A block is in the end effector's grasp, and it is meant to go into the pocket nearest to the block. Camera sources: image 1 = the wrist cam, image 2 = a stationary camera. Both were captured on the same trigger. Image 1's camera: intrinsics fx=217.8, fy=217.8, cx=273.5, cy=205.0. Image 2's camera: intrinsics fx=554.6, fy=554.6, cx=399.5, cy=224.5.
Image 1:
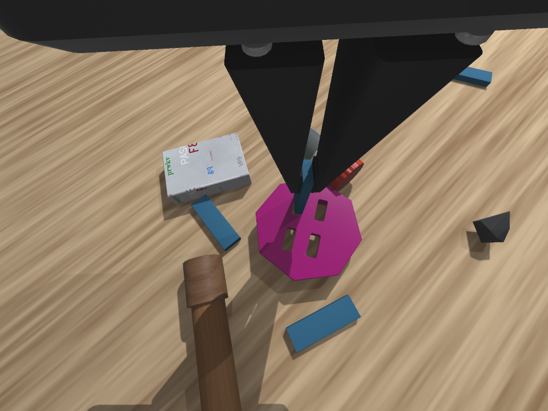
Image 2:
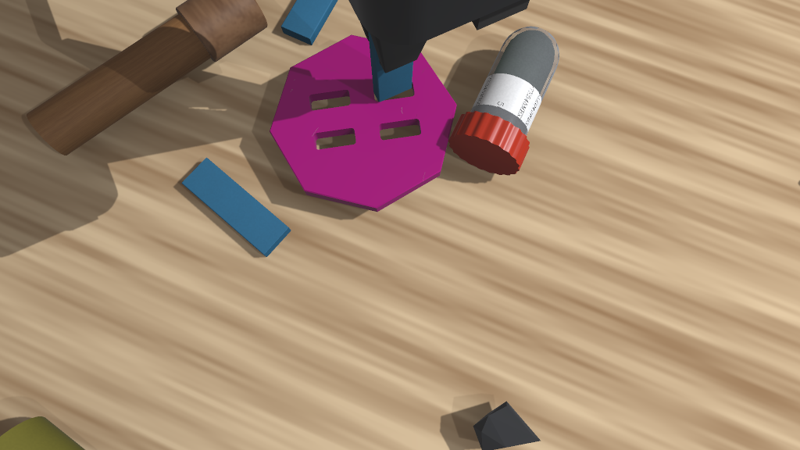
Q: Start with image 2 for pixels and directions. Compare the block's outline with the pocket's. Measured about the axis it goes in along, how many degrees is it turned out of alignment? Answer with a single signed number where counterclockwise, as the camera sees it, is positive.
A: +17 degrees

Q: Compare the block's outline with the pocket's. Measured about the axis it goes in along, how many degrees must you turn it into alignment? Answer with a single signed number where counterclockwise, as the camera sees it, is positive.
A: -17 degrees

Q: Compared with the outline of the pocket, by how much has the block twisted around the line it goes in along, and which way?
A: Anticlockwise, 17°.
